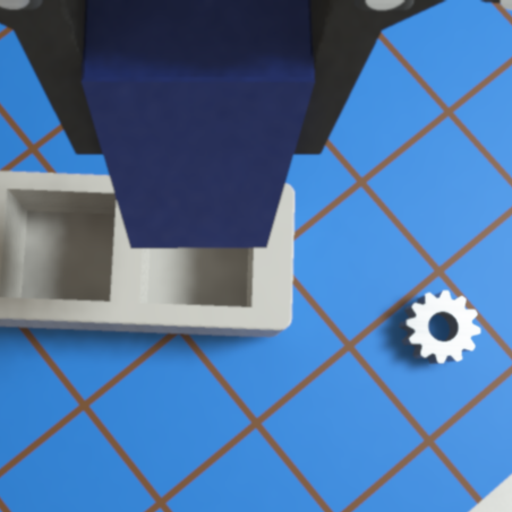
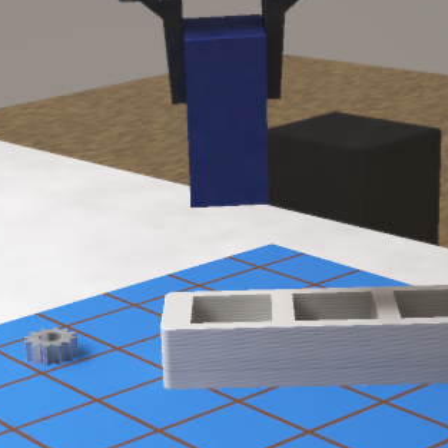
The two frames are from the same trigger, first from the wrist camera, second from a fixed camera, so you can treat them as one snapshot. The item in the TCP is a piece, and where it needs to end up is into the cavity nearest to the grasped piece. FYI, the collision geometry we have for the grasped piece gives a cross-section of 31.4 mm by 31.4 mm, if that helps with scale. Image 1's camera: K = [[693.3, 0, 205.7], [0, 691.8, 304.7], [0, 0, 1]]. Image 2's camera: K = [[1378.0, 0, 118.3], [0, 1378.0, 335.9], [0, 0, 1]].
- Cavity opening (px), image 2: (231, 308)
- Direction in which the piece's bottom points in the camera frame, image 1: [-0.01, 0.25, 0.97]
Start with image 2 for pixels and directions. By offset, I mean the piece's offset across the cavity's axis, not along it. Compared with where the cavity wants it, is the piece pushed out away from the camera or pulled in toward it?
Pulled in
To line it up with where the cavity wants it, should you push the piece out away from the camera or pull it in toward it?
Push out
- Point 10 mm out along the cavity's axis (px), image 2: (231, 286)
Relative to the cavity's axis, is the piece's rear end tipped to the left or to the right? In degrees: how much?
0°
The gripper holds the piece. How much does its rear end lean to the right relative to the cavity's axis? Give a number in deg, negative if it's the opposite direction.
0
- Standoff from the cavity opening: 52.9 mm
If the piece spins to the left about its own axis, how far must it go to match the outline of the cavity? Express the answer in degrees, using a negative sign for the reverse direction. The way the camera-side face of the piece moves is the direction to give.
3
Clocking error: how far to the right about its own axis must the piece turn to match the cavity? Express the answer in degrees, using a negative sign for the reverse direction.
-3
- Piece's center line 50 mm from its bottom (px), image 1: (198, 62)
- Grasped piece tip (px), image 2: (228, 192)
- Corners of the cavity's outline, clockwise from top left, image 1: (145, 194), (255, 198), (251, 307), (139, 302)
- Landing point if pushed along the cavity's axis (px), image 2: (231, 311)
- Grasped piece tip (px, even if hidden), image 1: (198, 186)
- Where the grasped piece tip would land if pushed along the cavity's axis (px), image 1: (198, 236)
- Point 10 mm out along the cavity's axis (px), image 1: (198, 243)
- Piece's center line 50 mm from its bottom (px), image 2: (224, 75)
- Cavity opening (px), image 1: (198, 250)
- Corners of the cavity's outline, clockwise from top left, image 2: (193, 296), (271, 294), (273, 321), (190, 323)
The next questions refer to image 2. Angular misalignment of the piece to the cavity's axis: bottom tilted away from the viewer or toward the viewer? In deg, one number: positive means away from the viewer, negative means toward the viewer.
7
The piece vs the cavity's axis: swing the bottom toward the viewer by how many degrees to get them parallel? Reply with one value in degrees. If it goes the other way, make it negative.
7
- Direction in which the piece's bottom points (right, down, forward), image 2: [0.06, 0.88, 0.46]
